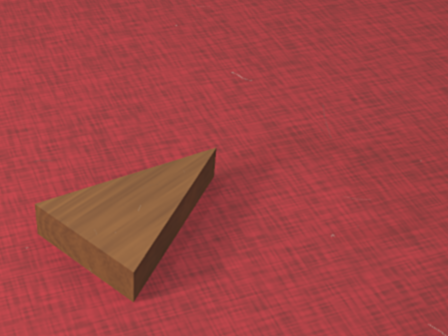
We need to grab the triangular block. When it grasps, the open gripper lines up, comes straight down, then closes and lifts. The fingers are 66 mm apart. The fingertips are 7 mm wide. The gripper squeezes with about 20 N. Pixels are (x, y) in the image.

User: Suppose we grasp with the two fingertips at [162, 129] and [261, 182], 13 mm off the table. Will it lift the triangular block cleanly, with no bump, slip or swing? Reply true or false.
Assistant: true
